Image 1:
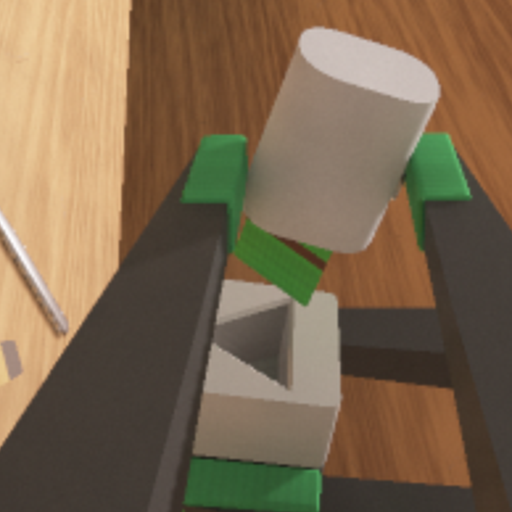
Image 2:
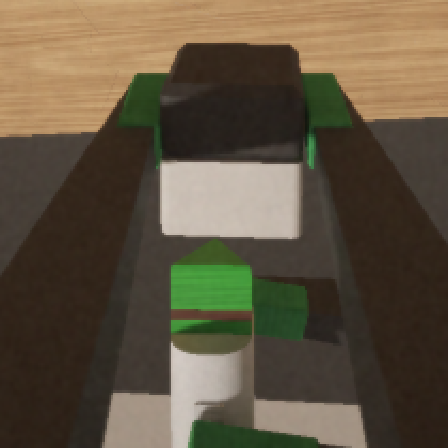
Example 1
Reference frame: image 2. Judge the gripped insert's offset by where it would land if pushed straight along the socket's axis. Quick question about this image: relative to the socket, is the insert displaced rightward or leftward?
It's displaced leftward.
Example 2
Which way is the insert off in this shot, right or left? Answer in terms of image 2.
It's off to the left.
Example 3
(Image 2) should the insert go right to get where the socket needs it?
yes
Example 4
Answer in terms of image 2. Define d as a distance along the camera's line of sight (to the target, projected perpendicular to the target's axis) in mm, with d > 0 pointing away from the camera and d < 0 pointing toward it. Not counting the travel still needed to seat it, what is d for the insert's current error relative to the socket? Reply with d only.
-2.2
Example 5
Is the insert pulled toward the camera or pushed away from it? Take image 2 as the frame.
pulled
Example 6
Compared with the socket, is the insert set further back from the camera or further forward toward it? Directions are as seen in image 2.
Further forward
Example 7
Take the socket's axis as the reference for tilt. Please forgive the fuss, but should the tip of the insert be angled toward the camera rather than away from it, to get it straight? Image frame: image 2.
Yes
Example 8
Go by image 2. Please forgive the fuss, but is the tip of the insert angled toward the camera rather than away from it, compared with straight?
No
